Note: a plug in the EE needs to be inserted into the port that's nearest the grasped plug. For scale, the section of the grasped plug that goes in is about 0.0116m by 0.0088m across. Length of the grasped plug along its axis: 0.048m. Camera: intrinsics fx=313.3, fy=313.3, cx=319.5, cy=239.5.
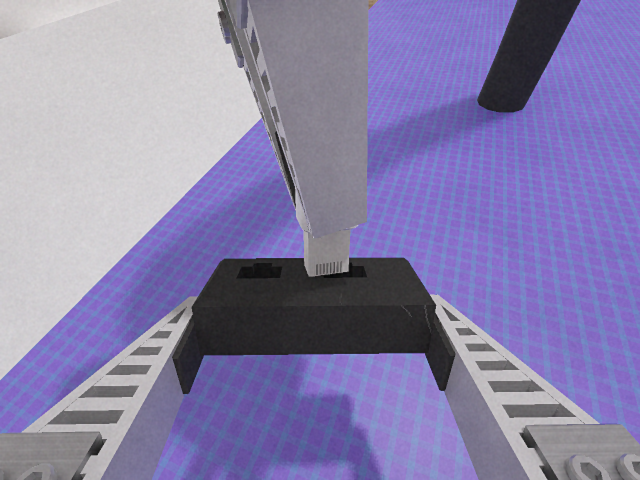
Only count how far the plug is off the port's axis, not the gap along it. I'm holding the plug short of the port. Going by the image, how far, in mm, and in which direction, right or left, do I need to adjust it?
5.4 mm, right
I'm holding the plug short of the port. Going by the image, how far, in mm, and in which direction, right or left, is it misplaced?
5.4 mm, left
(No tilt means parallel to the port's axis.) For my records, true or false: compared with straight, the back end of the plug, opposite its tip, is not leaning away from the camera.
True
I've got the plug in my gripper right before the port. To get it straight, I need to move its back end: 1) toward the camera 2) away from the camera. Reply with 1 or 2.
2
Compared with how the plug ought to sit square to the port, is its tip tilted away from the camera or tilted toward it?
Away from the camera
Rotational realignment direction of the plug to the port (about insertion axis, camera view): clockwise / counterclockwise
clockwise
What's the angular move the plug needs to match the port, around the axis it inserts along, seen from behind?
13 degrees clockwise
